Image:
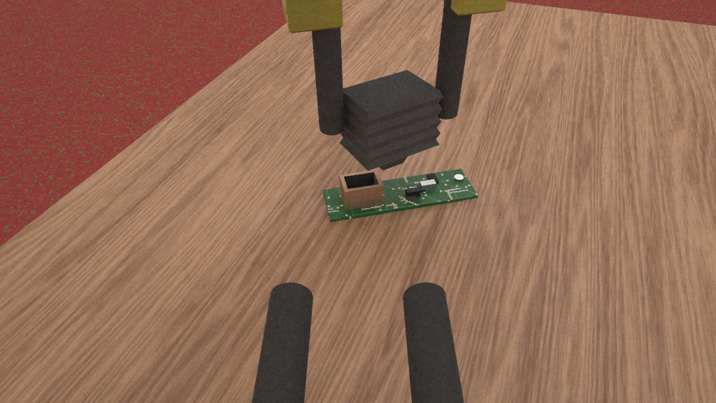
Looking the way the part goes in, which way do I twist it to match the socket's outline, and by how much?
Clockwise, 17°

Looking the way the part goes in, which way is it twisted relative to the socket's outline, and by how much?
Counterclockwise, 17°

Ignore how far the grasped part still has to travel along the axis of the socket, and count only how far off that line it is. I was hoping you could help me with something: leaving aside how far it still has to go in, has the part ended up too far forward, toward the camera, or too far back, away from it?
back

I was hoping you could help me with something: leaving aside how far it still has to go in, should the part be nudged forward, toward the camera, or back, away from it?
forward

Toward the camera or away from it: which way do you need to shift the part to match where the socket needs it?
Toward

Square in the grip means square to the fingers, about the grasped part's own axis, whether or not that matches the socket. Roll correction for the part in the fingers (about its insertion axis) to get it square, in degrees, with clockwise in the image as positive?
17°

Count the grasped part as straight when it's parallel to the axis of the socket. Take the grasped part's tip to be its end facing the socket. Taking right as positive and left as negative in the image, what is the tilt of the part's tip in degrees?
2°

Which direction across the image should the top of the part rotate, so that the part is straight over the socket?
Right

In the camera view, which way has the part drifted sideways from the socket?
To the right

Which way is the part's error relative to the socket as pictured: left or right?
Right

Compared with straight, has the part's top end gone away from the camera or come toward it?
Away

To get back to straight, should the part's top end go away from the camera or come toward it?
Toward
